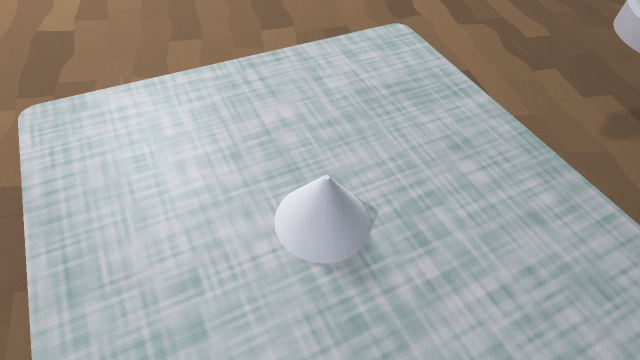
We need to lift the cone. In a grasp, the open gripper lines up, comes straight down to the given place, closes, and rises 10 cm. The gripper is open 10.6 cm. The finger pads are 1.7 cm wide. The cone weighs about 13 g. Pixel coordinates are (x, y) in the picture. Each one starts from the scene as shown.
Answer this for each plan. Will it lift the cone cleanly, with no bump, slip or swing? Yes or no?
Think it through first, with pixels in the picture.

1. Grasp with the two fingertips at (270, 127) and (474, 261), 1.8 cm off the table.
Way in: clear.
The fingers overlap it by 0.5 cm from their tips.
They meet a corner or a slope.
That's too steep for friction to hold.
Answer: No

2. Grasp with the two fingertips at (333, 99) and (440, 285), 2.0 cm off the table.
Way in: clear.
Between the pads: nothing. They close 0.8 cm to the side of it.
Answer: No
